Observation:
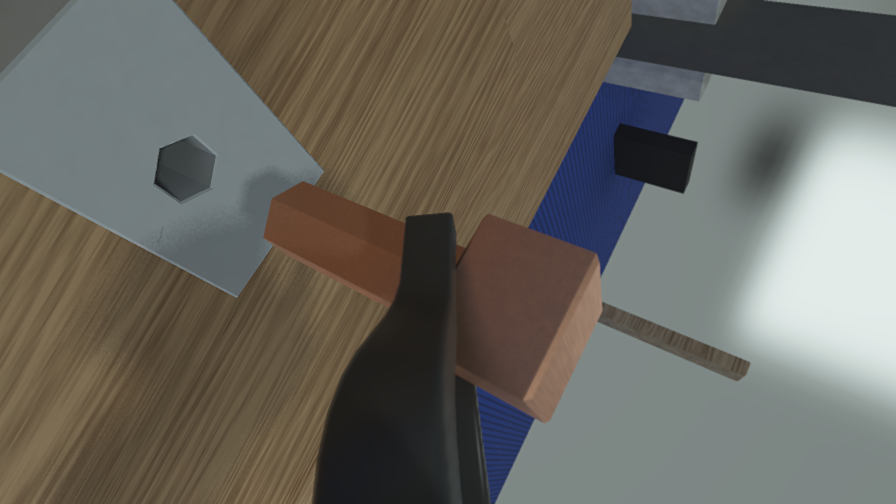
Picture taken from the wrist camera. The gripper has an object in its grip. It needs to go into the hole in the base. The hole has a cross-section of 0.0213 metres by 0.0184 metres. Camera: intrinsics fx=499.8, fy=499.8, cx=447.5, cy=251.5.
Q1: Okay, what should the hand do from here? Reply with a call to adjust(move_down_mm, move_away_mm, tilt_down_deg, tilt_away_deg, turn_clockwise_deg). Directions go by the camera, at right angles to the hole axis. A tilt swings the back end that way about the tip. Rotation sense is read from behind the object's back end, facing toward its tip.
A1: adjust(0.1, -0.1, 0, 0, 0)
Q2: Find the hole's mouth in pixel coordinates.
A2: (187, 169)
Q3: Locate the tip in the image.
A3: (294, 218)
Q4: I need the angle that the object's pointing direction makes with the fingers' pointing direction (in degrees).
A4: 57
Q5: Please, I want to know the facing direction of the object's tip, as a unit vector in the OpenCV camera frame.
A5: [-0.82, -0.35, 0.45]
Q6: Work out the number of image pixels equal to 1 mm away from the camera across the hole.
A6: 3.0
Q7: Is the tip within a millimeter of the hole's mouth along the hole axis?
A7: No
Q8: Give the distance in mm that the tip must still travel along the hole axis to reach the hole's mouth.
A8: 48 mm
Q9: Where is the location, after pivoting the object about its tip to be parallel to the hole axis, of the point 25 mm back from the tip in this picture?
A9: (364, 251)
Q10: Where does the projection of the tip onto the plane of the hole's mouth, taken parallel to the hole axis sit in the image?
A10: (188, 169)
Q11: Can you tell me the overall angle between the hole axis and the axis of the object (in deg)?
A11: 0
